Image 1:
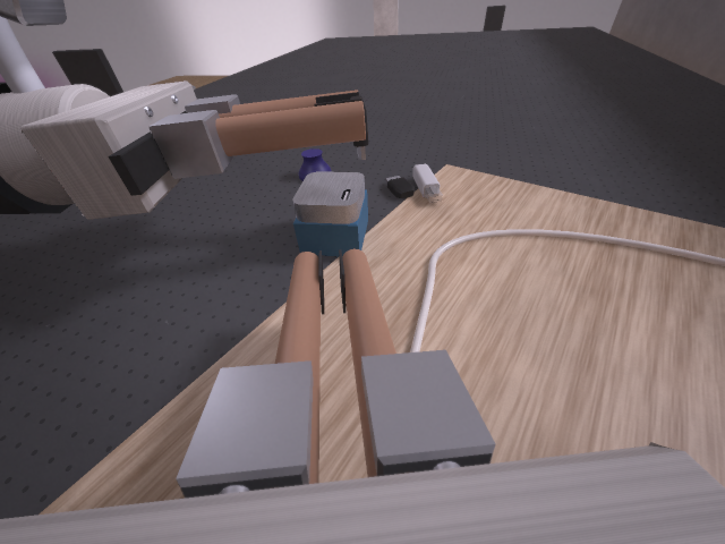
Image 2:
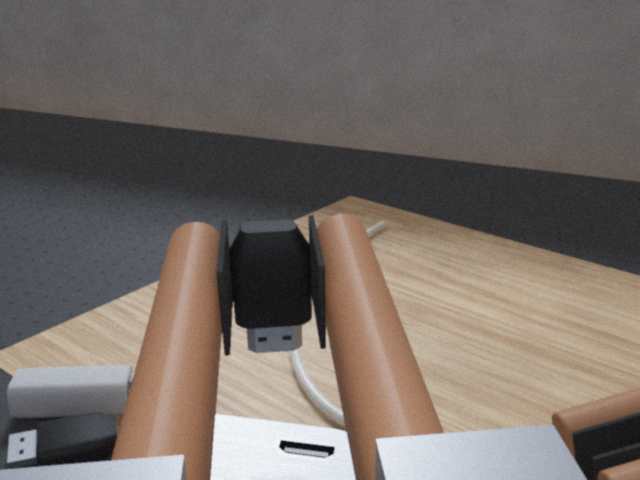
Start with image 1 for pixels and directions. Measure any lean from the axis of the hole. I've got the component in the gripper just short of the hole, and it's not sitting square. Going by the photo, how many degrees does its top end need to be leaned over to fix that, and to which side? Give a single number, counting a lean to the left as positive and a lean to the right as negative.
-2°
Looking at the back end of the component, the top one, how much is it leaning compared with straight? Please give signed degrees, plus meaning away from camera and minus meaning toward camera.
+4°
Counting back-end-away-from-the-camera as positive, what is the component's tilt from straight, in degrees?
4 degrees
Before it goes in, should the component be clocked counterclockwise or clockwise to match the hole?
clockwise
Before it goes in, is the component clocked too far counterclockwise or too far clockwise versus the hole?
counterclockwise
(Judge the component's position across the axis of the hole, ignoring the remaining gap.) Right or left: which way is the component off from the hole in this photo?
It's off to the right.
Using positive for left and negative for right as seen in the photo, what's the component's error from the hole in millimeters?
-12.4 mm
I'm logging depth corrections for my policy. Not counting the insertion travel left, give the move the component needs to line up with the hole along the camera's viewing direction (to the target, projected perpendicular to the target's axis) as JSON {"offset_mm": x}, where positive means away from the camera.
{"offset_mm": -8.3}
